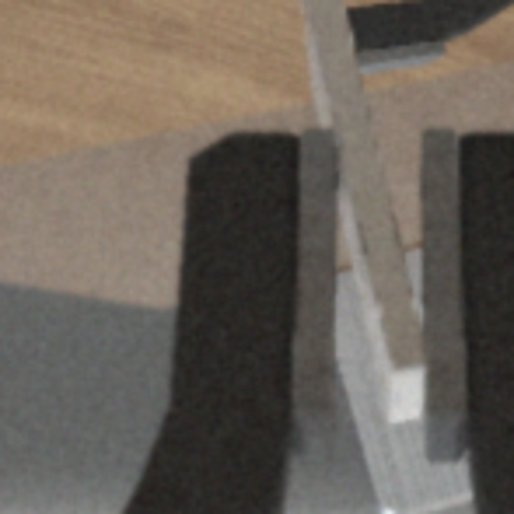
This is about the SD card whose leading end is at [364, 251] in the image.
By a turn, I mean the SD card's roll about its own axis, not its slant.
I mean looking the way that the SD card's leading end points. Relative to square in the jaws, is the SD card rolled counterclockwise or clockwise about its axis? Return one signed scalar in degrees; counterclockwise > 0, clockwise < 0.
13.1

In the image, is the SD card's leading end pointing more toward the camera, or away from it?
Away
